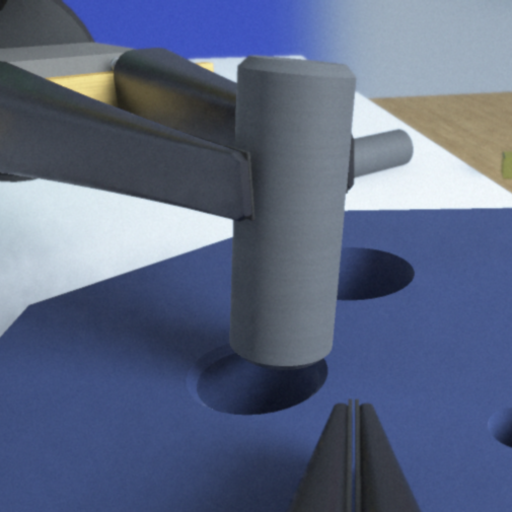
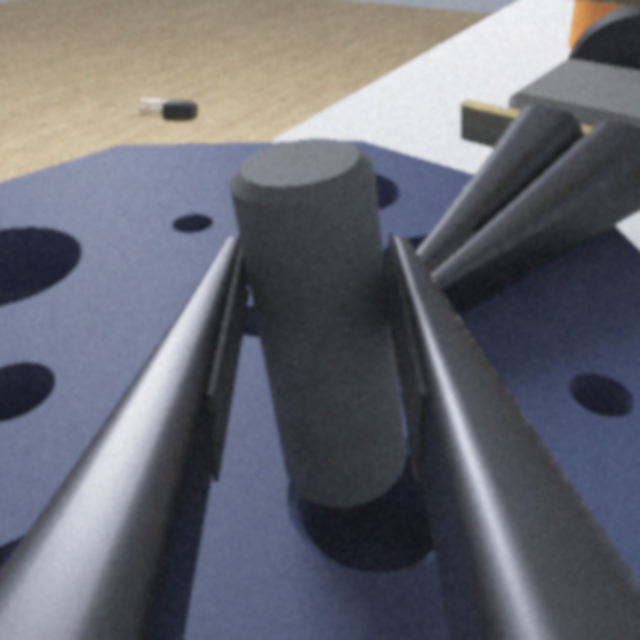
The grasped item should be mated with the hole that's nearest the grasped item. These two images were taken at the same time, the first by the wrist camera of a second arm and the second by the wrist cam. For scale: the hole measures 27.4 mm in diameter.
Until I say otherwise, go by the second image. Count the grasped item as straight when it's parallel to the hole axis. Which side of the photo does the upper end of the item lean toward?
The left.

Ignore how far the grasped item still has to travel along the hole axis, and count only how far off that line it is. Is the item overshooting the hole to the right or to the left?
left

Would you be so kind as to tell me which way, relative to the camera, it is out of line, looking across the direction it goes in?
Away from the camera

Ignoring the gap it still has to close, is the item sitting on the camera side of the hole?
No
